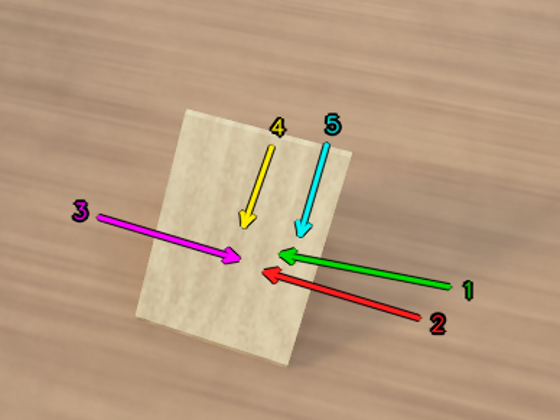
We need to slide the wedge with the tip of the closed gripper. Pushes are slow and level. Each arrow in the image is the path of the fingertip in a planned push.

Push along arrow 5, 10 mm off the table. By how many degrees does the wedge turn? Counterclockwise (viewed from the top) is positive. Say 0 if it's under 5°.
-30

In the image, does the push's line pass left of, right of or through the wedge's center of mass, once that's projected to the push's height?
Right of it

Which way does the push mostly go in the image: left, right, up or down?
down

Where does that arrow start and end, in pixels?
From (326, 144) to (300, 234)
